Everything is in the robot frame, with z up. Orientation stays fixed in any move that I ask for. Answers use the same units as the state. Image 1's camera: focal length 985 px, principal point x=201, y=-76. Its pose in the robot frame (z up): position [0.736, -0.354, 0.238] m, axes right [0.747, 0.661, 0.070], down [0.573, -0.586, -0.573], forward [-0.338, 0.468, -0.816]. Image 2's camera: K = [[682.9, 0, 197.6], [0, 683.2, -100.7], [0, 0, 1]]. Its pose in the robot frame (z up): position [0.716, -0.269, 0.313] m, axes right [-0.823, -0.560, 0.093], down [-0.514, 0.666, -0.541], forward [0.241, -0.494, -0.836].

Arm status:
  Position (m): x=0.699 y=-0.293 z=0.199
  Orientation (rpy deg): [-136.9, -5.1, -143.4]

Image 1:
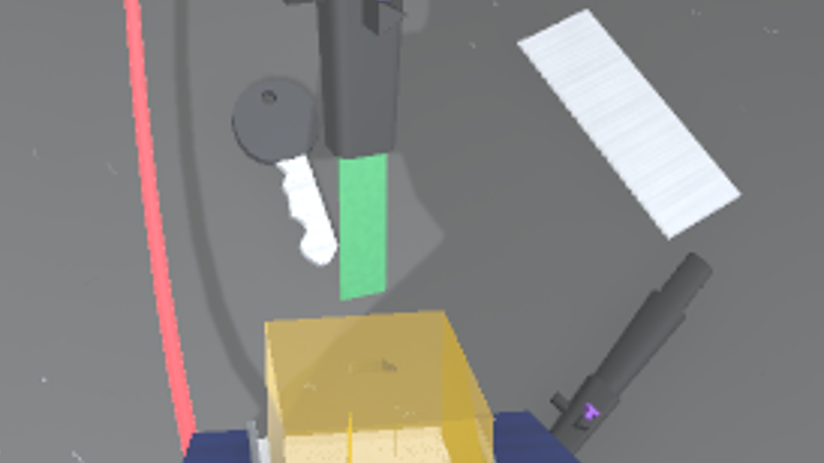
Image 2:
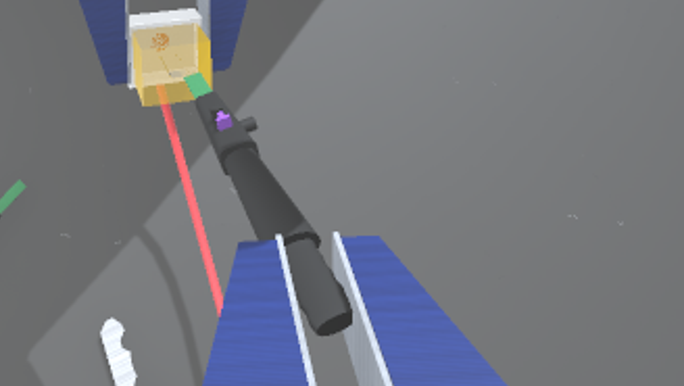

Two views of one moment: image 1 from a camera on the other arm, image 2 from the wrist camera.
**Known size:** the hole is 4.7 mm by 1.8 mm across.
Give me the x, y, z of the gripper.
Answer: x=0.699 y=-0.293 z=0.199
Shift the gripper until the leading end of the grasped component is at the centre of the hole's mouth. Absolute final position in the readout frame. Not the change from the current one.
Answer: x=0.704 y=-0.294 z=0.189
